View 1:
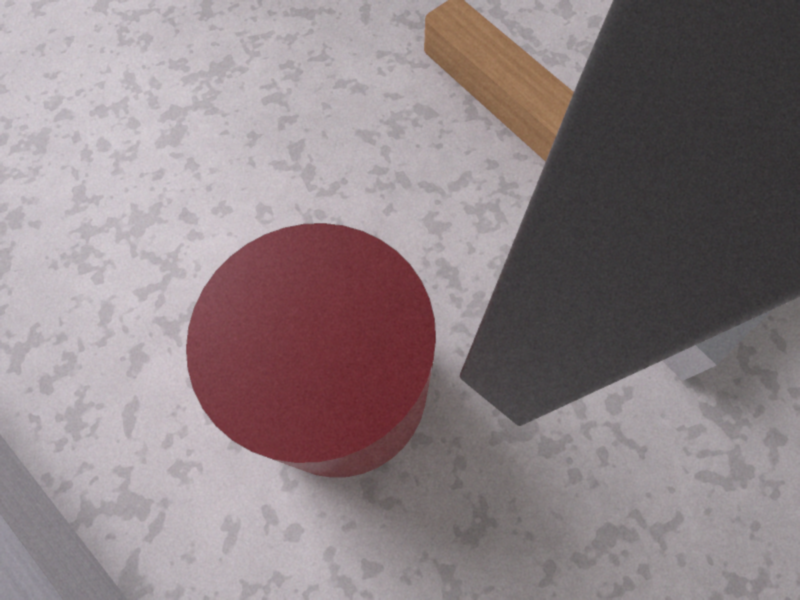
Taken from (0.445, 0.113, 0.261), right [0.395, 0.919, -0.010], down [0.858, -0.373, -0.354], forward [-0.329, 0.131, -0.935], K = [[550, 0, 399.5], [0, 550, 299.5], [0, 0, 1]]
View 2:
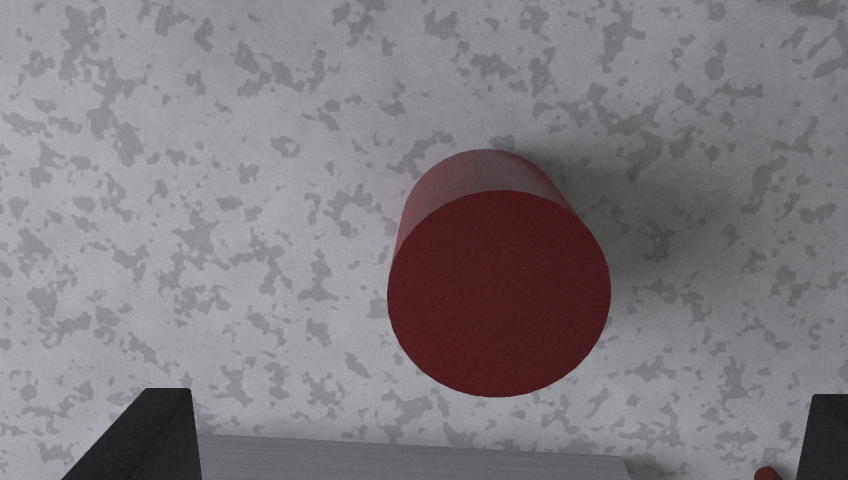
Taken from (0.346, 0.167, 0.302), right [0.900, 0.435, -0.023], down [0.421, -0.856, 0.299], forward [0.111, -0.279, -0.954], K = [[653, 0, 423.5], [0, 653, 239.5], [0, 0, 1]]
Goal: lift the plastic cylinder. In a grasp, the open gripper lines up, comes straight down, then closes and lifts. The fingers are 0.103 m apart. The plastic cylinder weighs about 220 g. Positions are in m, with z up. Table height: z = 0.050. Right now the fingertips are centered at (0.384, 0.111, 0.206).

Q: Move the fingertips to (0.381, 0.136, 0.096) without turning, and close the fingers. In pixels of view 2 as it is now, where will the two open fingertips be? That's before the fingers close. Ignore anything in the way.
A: (335, 177) and (656, 177)

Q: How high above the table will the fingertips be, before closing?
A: 0.046 m

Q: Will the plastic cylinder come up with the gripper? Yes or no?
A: No

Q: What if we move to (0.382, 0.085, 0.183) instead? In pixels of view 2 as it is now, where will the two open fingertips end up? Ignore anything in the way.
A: (183, 469) and (663, 474)

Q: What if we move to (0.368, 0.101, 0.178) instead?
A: (154, 375) and (637, 379)

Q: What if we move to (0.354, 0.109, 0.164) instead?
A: (134, 293) and (585, 295)

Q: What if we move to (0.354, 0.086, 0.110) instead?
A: (187, 288) and (511, 290)
